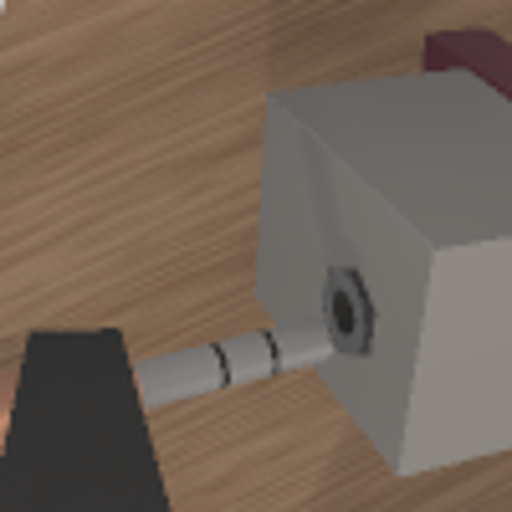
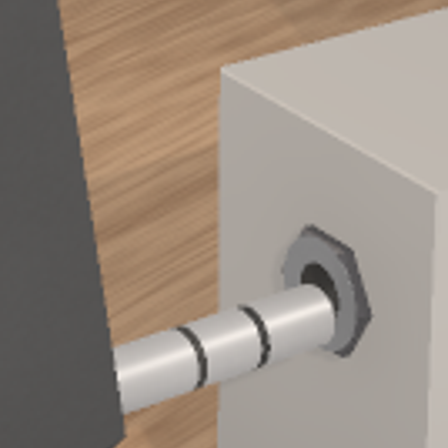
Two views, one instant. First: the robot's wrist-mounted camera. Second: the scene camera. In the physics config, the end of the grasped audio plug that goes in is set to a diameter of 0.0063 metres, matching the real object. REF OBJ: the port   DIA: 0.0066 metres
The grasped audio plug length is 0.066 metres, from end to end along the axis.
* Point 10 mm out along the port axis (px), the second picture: (238, 320)
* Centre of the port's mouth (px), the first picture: (343, 312)

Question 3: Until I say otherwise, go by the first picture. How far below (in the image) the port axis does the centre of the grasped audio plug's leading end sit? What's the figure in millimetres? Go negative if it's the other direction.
3

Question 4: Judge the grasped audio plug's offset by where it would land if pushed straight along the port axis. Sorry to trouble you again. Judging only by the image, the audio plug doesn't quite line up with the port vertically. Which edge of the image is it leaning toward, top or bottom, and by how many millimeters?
Bottom, 3 mm

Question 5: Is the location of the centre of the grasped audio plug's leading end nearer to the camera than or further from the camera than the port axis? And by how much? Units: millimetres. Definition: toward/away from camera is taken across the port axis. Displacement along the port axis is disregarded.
2 mm further

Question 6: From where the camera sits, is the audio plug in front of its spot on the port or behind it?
behind

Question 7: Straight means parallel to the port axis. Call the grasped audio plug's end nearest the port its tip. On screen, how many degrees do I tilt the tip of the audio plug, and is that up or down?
2.4°, down

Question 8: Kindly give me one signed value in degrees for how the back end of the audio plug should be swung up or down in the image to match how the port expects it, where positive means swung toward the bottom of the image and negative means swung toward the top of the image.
-2.4°
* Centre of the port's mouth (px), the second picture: (319, 293)
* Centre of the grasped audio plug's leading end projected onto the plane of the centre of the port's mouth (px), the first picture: (341, 334)
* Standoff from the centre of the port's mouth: 2 mm
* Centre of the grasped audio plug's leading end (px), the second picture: (322, 312)
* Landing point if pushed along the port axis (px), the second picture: (340, 305)
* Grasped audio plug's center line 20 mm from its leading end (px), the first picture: (196, 371)
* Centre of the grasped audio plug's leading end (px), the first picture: (326, 337)
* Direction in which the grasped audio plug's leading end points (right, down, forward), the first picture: [0.94, -0.26, 0.24]
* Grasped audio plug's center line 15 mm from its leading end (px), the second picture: (200, 353)
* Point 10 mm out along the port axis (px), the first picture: (279, 325)

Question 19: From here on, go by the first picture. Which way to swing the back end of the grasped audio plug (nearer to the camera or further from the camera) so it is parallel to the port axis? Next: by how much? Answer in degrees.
0.5 degrees nearer
